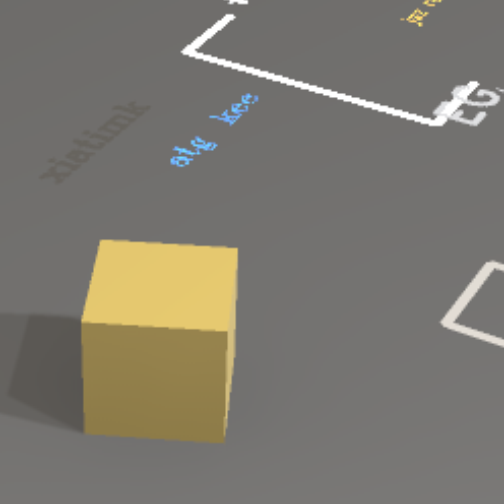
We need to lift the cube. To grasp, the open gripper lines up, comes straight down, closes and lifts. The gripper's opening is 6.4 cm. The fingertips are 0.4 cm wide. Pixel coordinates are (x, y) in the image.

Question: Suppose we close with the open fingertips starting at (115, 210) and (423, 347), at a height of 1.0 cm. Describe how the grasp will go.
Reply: The fingers miss it, and close on air.
